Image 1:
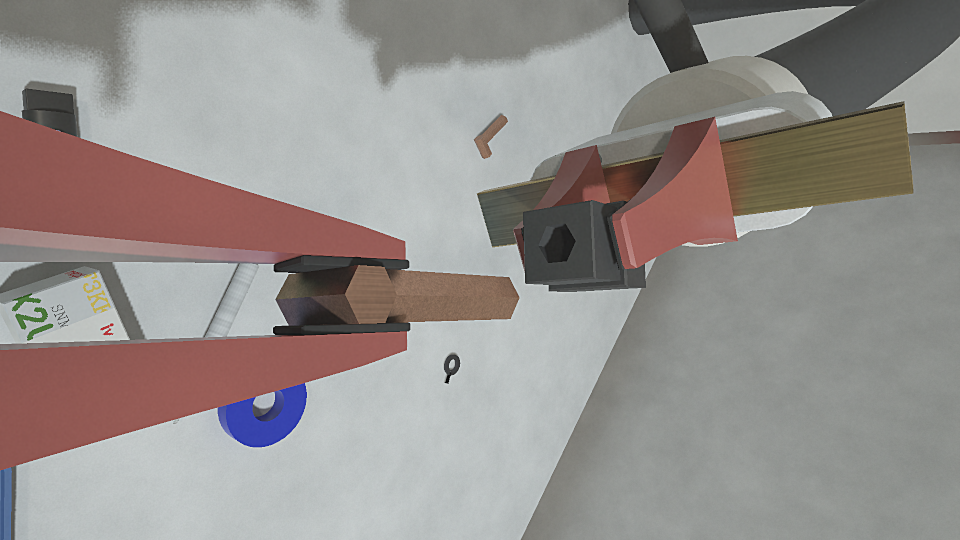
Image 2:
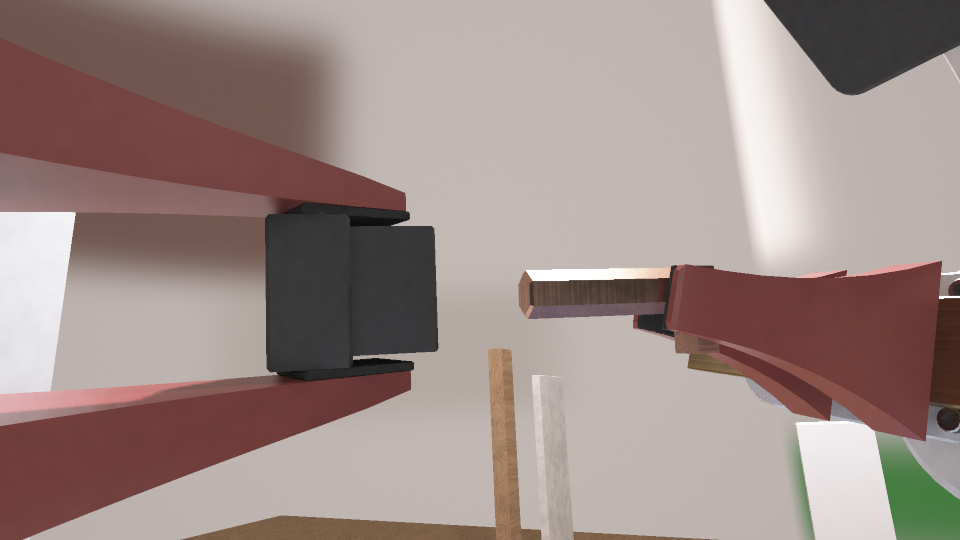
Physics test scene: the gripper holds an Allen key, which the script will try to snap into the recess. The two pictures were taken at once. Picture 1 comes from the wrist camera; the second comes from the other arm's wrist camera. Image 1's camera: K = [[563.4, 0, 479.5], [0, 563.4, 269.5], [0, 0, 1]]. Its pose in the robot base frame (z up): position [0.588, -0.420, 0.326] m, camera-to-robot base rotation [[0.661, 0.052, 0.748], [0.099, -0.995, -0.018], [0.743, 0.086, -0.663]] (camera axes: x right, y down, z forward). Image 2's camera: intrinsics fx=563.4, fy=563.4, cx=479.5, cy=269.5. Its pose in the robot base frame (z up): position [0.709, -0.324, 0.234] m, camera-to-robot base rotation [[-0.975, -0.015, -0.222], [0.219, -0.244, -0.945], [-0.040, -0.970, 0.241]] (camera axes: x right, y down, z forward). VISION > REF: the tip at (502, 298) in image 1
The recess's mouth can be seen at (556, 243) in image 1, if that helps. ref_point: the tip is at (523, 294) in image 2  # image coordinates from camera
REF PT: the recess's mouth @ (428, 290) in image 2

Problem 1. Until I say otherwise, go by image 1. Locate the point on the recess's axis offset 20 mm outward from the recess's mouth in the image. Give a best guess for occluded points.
(504, 234)
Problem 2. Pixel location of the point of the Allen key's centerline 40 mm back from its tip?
(335, 295)
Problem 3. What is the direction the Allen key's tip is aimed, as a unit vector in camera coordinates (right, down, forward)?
[0.64, 0.05, 0.77]
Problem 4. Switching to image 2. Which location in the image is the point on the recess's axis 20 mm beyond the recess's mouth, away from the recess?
(543, 287)
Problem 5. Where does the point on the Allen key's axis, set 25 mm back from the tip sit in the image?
(640, 291)
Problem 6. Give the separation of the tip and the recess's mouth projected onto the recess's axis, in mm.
20.5 mm
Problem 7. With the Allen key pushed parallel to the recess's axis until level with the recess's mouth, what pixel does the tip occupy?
(419, 297)
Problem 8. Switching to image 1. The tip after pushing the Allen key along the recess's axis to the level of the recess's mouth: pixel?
(556, 299)
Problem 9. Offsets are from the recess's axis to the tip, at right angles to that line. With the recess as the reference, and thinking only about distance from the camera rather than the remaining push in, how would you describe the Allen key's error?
Closer to the camera than the target
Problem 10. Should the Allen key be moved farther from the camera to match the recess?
Yes
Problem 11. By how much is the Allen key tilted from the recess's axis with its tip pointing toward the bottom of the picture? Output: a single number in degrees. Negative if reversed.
0
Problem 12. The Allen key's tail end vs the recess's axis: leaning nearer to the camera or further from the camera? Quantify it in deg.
0°
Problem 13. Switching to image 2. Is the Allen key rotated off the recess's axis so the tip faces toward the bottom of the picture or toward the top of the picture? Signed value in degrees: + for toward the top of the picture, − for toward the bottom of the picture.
0
